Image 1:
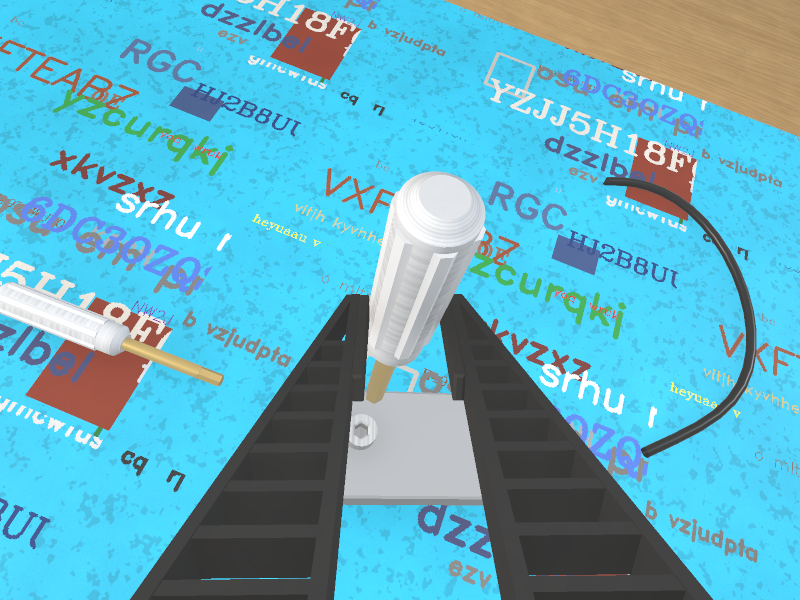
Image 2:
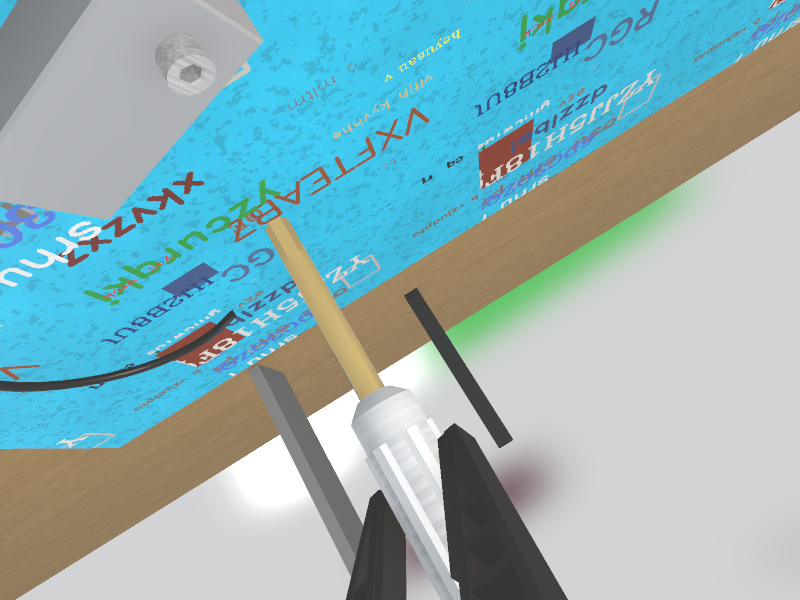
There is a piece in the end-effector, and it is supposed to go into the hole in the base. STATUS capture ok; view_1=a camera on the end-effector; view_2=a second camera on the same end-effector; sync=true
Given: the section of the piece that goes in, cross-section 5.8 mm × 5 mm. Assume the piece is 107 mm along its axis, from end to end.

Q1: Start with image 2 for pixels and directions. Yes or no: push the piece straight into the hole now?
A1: Yes. It's lined up and straight, so guide it straight in.
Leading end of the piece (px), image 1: [373, 395]
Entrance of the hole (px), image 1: [361, 430]
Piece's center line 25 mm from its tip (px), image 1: [383, 370]
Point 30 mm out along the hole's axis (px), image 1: [368, 410]
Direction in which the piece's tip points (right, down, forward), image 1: [-0.14, 0.43, 0.89]
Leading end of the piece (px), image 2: [275, 223]
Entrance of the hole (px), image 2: [191, 75]
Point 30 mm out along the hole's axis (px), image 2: [241, 162]
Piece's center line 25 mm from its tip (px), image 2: [326, 312]
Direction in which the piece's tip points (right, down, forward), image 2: [-0.50, -0.81, 0.30]
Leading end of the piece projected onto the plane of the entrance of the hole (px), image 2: [192, 75]
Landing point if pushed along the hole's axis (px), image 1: [361, 429]

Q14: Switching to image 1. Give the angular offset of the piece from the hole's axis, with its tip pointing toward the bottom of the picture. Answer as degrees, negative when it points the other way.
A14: 0
